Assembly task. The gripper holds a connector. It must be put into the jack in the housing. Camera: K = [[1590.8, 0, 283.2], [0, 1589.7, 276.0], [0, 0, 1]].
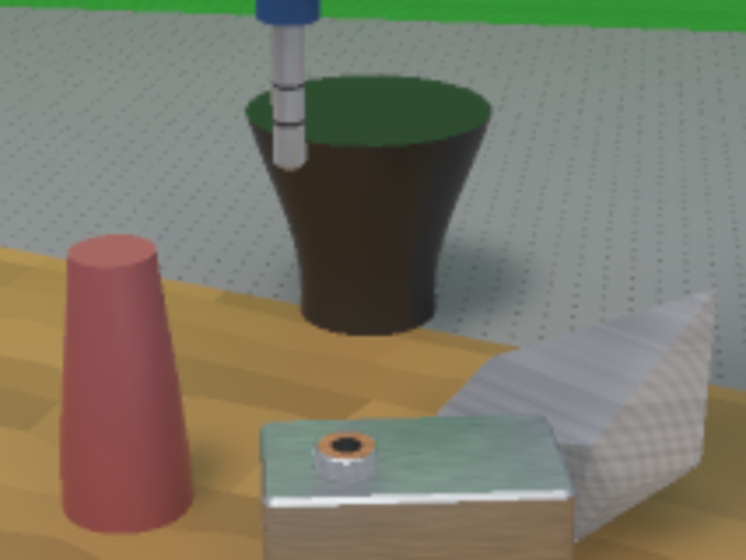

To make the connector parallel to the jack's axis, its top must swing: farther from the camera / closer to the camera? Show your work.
If it were straight, the connector would be seen about 71° from end-on
It's seen about 67° from end-on
Its top leans 71 - 67 = 4° closer to the camera, so its leading end points farther from the camera
So: Farther
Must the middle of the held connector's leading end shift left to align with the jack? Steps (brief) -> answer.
Leading end at (289, 165), jack at (346, 445)
Gap along the axis ≈ 63.5 mm
Pushed straight in, it lands at (294, 451)
Its miss has a component of 52.3 px left
Scale that way ≈ 4.74 px/mm
Offset = 52.3 / 4.74 = 11.0 mm
So: No
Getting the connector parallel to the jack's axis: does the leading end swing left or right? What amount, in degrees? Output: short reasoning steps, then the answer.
Leading end at (289, 165)
30 mm back along its center line: (288, 16)
If it were straight, that would be at (286, 13)
The difference has a component of 1.8 px right
At about 5.35 px/mm, that's 1.8 / 5.35 = 0.3 mm
Its top leans asin(0.3 / 30) = 1° that way, so its leading end points left
So: 1 degree right
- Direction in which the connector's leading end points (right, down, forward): [0.01, 0.89, 0.45]
